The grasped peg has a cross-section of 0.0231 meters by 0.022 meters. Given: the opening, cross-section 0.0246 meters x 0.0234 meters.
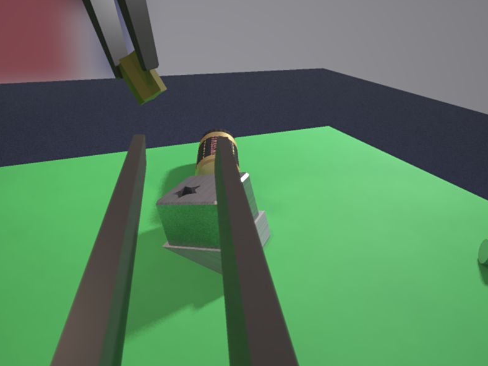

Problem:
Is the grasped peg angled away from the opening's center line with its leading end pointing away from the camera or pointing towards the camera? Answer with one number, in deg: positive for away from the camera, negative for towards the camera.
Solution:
-11
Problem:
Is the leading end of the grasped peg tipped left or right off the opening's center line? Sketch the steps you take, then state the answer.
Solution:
Leading end at (153, 96)
30 mm back along its center line: (131, 60)
If it were straight, that would be at (140, 55)
The difference has a component of 10.6 px left
At about 1.42 px/mm, that's 10.6 / 1.42 = 7.5 mm
Its rear end leans asin(7.5 / 30) = 14° that way, so its leading end points right
Answer: right
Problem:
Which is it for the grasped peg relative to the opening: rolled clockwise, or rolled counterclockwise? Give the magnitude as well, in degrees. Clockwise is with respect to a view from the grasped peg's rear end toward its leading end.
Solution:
counterclockwise, 2°
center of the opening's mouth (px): (186, 191)
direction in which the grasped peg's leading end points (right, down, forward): [0.52, 0.85, 0.04]
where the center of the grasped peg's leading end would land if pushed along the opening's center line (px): (182, 192)
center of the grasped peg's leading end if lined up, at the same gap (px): (157, 95)
